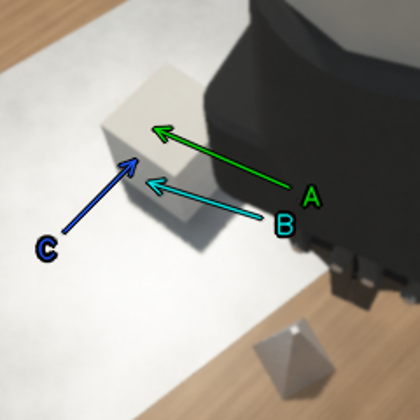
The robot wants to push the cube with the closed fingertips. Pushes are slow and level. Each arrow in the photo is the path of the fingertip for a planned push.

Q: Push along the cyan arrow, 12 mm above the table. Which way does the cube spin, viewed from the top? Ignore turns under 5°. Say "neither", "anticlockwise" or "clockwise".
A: clockwise
